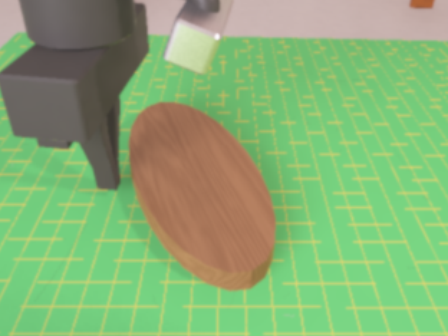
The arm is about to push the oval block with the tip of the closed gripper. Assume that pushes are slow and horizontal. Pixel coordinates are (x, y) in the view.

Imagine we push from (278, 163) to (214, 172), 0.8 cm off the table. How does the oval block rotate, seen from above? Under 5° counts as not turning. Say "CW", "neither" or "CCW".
neither
